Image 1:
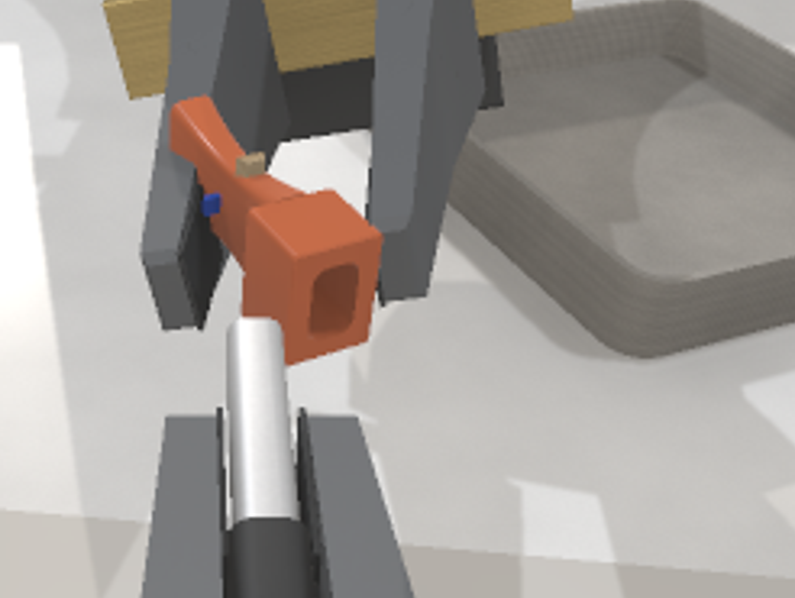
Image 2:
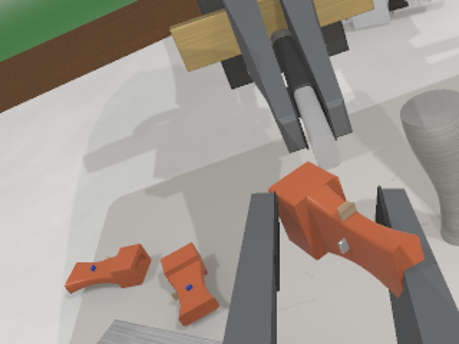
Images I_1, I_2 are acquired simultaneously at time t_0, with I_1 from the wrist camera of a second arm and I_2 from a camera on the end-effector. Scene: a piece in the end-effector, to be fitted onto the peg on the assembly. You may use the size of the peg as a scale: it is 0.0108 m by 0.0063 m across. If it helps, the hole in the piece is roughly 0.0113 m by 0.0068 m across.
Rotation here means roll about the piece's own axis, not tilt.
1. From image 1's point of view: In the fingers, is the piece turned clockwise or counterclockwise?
Clockwise

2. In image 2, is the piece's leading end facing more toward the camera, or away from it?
Away
